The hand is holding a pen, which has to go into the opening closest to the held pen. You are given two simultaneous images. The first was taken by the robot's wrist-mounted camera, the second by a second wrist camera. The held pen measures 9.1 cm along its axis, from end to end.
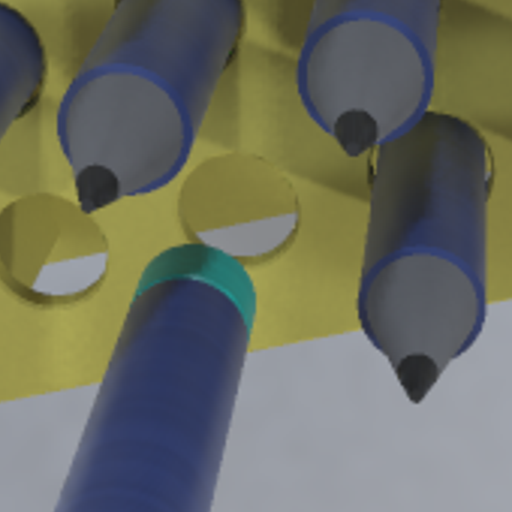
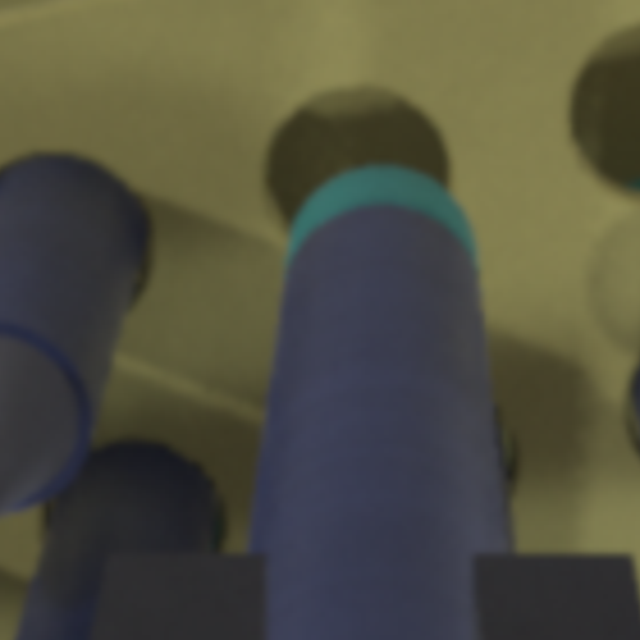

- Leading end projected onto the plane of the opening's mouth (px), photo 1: (222, 219)
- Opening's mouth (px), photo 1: (236, 212)
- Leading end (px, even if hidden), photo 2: (382, 254)
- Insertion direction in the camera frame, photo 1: [0.00, -0.49, 0.87]
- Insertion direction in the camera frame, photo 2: [0.00, -0.33, 0.95]
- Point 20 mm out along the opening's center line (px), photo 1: (212, 291)
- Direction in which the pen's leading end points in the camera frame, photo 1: [-0.01, -0.49, 0.87]
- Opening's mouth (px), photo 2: (358, 180)

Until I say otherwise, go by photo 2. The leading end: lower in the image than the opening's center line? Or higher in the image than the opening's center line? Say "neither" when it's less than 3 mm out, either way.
neither

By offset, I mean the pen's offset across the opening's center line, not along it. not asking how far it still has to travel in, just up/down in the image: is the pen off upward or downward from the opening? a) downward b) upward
b
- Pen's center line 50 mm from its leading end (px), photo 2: (376, 599)
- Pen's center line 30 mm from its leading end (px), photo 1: (153, 446)
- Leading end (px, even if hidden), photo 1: (198, 295)
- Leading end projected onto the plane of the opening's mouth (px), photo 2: (381, 170)

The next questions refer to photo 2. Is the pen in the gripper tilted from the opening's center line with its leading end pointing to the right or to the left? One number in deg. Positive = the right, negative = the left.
0

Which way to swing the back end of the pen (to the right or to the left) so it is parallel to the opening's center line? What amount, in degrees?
0°
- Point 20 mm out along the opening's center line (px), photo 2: (357, 268)

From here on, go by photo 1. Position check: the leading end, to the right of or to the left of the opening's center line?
Left

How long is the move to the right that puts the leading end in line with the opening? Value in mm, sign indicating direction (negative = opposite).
+1.1
